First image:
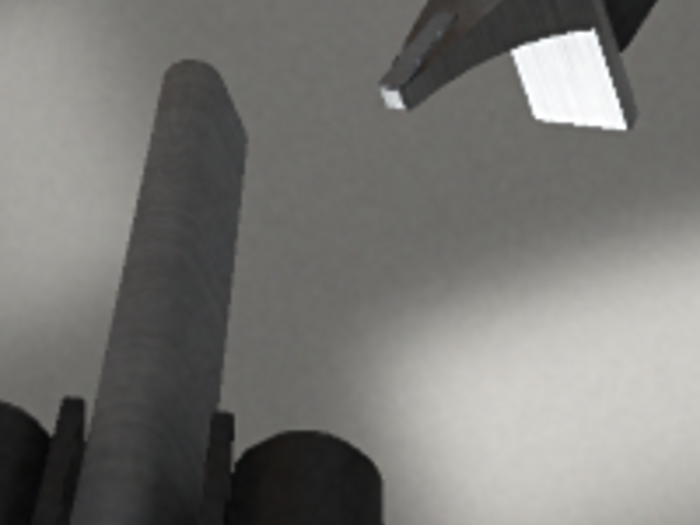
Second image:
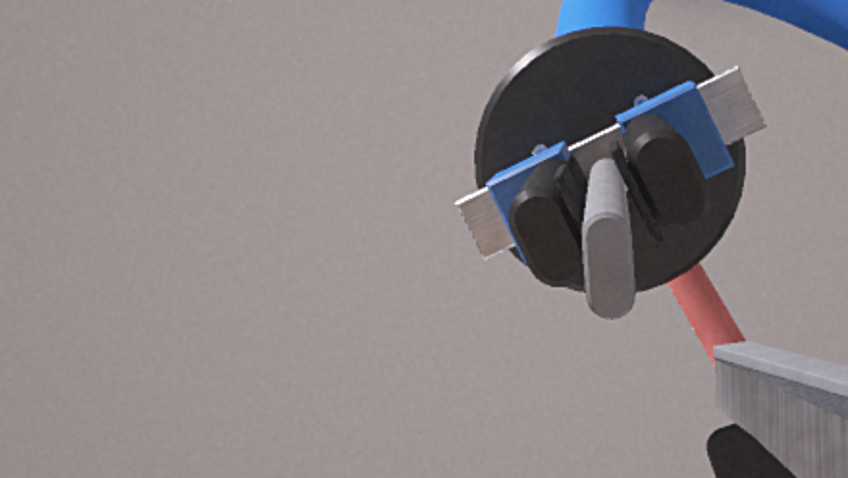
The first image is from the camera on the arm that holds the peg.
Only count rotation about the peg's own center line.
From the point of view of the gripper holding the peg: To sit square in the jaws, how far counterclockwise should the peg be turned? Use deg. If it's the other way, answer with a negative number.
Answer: -21.9
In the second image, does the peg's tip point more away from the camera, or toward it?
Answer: toward
